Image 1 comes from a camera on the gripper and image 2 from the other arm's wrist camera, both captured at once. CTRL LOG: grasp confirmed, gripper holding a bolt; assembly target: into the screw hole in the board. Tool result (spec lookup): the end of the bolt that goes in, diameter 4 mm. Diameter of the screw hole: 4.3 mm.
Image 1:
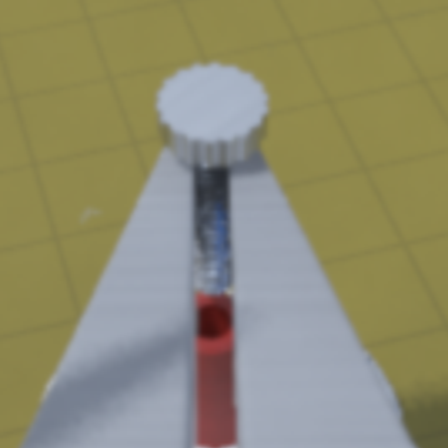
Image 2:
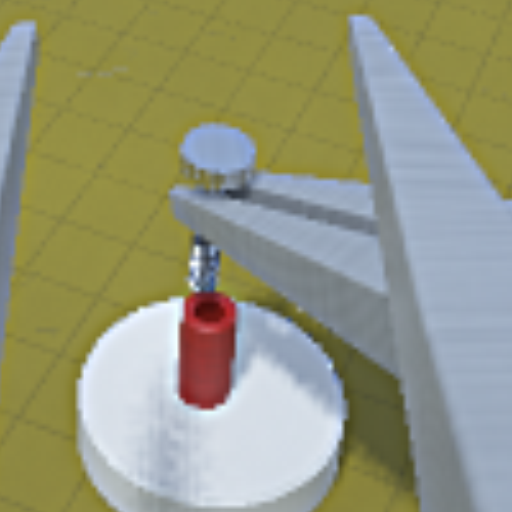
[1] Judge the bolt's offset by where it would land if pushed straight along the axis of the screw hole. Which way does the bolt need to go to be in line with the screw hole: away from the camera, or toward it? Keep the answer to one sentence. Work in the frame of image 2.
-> It needs to go toward the camera.
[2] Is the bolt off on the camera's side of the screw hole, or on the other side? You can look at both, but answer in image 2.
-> the other side
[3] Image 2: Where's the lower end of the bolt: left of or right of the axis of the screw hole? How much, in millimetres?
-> left, 1 mm
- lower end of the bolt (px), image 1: (212, 280)
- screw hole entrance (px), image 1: (210, 318)
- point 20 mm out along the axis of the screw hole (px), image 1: (205, 168)
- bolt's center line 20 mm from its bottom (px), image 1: (212, 129)
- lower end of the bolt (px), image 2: (202, 282)
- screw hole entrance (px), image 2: (210, 308)
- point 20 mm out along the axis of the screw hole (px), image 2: (218, 195)
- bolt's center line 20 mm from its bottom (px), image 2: (216, 168)
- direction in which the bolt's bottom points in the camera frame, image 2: [-0.06, 0.86, 0.50]
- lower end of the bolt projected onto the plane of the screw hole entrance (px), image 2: (200, 301)
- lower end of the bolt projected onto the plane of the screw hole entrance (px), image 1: (212, 304)
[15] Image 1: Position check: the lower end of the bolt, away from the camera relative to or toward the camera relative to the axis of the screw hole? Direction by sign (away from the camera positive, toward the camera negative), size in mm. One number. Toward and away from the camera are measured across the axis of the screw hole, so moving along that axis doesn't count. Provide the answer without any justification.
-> 2
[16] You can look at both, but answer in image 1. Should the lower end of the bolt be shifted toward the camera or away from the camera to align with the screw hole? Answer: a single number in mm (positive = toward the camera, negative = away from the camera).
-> 2
